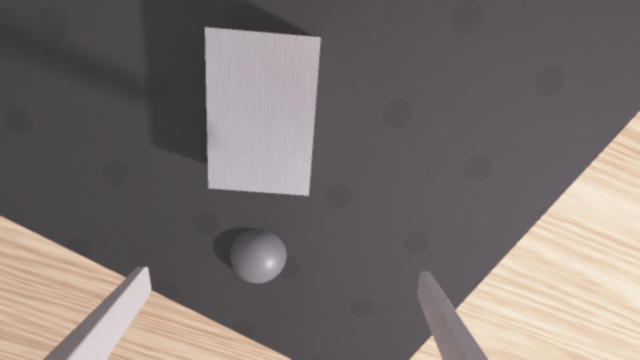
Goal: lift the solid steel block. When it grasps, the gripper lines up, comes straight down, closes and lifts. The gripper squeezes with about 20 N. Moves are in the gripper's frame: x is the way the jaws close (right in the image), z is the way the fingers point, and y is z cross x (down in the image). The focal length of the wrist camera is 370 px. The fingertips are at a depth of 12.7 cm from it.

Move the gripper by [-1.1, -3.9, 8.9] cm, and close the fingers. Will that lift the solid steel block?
Yes.
